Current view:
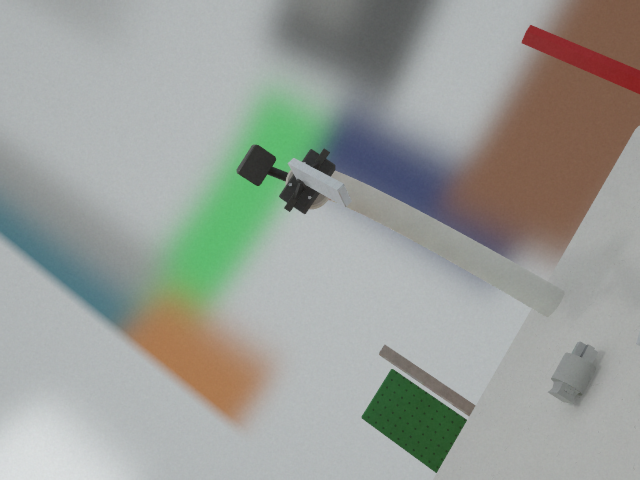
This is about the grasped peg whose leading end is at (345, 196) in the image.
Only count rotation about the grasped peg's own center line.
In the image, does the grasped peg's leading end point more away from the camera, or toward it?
Toward

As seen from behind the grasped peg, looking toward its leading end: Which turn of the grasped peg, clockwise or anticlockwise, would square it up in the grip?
Clockwise

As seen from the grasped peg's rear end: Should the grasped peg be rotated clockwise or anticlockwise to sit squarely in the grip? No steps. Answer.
Clockwise

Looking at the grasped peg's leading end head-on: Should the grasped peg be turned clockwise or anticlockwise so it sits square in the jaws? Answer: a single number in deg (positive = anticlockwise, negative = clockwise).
18

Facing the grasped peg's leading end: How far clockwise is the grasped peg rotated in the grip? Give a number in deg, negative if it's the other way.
18
